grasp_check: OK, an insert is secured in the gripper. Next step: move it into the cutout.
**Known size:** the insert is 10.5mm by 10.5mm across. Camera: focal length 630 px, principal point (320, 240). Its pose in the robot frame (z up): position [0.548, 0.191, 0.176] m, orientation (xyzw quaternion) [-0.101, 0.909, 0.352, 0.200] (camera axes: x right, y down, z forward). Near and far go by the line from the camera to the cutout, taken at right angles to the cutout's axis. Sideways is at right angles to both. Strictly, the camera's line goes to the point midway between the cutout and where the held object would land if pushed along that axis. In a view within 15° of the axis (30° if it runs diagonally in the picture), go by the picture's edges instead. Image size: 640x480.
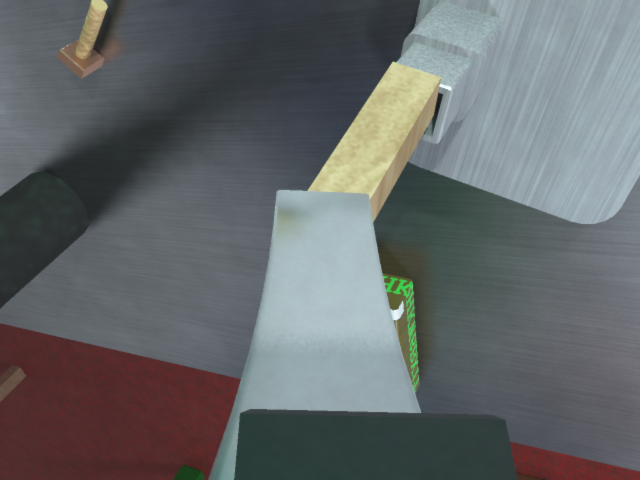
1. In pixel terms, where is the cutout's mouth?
(413, 108)

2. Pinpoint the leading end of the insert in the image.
(413, 89)

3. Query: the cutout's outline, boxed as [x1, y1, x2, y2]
[386, 78, 443, 137]

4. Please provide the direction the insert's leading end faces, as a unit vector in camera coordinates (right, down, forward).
[0.45, -0.74, 0.51]

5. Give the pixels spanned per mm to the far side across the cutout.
4.0

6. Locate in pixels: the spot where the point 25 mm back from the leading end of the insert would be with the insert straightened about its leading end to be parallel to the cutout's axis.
(367, 149)

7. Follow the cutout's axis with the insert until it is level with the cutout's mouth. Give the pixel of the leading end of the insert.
(418, 83)

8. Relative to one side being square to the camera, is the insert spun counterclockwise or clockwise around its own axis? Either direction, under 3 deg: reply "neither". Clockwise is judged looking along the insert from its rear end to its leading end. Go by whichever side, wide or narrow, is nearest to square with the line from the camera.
counterclockwise

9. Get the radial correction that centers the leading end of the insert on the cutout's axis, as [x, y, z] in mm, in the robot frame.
[0.0, 6.0, 0.0]

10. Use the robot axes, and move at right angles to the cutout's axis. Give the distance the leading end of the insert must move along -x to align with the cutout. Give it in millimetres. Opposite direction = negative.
0.0

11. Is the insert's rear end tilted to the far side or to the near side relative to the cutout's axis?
far side

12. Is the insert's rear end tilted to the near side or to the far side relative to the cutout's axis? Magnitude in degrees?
far side, 12 deg

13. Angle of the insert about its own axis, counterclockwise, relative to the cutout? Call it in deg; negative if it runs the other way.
0

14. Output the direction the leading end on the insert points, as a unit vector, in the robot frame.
[-0.02, -0.21, -0.98]

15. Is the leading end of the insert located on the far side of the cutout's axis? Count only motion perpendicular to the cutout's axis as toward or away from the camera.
no
